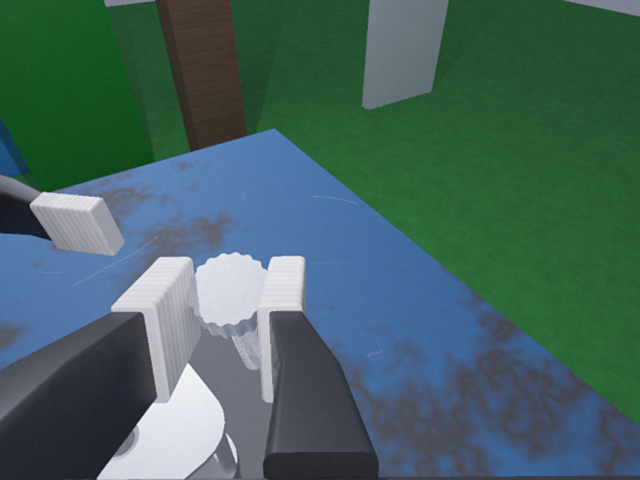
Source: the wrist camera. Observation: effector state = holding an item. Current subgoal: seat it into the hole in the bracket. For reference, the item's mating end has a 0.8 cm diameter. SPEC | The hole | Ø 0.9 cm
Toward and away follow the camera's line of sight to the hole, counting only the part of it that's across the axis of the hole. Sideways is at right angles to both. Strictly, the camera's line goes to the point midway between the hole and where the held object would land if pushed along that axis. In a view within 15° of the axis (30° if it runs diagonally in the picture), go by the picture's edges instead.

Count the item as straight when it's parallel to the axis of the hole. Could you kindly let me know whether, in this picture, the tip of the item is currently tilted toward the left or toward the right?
The tip is tilted toward the right.
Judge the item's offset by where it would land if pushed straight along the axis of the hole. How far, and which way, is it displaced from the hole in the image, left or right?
44.9 mm right
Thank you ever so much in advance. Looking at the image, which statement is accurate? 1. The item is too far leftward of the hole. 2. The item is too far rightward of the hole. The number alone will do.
2
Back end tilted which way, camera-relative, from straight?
Toward the camera.
